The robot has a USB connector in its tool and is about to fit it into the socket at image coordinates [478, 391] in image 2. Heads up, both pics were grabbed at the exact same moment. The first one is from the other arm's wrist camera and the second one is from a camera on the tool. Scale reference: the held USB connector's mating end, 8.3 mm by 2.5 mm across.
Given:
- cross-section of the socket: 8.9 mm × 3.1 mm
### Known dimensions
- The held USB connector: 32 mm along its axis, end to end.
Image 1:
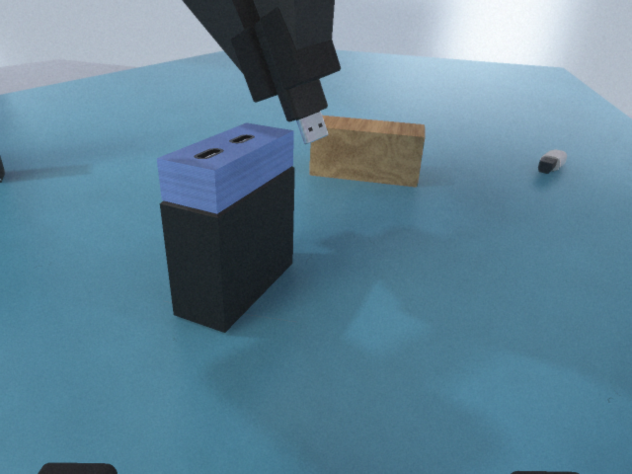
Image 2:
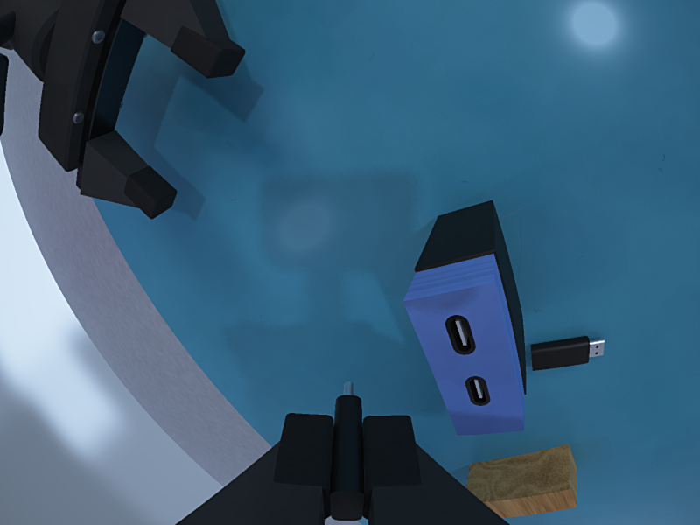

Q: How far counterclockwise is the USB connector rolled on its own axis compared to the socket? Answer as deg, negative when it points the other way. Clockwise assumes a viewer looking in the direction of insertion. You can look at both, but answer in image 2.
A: -25
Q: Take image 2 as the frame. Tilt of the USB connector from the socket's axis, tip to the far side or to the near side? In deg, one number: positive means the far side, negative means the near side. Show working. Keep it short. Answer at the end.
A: If it were straight, the USB connector would be seen about 55° from end-on
It's seen about 42° from end-on
Its back end leans 55 - 42 = 13° to the near side, so its tip points to the far side
Answer: 13
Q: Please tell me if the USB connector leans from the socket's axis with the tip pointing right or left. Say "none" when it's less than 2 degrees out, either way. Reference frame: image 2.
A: Left
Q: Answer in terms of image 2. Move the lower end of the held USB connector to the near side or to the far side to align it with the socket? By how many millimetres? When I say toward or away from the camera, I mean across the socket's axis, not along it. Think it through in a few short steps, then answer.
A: Image 2: tip at x=348, y=393, socket at x=478, y=391
Image 1: tip at x=316, y=139, socket at x=242, y=138
Let g be the gap along the axis, d the offset away from image 2's camera, and s the offset to the right in image 2
s ≈ -30.2 mm
In image 2 it looks 4.7 mm out along the axis: 0.75 g + 0.64 d + 0.16 s = 4.7
In image 1 it looks 20.3 mm across the axis (right is positive): 0.89 d - 0.45 s = 20.3
Solving: g = 6.3 mm, d = 7.5 mm
Answer: Near side, 7.5 mm
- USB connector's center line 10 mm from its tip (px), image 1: x=304, y=104
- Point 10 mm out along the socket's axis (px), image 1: x=241, y=107
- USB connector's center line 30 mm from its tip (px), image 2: x=346, y=497
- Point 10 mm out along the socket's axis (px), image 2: x=473, y=425
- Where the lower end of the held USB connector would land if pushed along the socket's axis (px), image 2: x=358, y=375
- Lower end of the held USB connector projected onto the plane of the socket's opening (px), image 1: x=315, y=162
